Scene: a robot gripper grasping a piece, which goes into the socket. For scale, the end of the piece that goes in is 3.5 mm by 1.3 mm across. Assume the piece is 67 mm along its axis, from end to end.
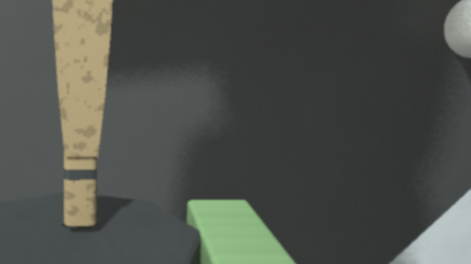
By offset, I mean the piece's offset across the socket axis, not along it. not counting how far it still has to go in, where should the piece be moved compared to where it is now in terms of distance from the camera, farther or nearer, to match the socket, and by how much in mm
farther, 2.9 mm
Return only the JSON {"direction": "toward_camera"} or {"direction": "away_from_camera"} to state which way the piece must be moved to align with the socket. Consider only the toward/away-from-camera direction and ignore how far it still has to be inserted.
{"direction": "away_from_camera"}
